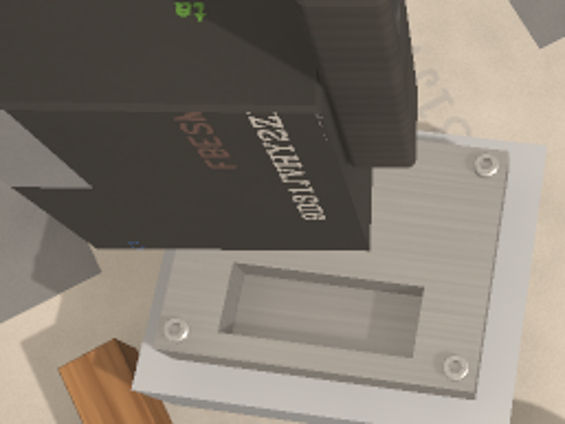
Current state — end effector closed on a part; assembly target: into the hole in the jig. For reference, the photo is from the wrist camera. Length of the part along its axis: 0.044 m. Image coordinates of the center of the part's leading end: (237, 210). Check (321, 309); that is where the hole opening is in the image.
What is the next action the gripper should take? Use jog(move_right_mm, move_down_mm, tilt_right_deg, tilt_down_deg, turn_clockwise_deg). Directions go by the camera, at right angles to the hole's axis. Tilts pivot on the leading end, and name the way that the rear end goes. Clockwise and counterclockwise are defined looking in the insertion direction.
jog(0.1, 0.0, -3, 0, 8)
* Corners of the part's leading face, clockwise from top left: (110, 172), (369, 175), (367, 248), (102, 246)
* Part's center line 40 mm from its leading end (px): (134, 71)
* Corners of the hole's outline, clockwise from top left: (233, 262), (424, 287), (412, 358), (217, 332)
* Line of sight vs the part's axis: 29°
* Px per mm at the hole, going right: 3.8
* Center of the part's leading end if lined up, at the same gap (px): (238, 210)
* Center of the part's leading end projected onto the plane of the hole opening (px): (320, 309)
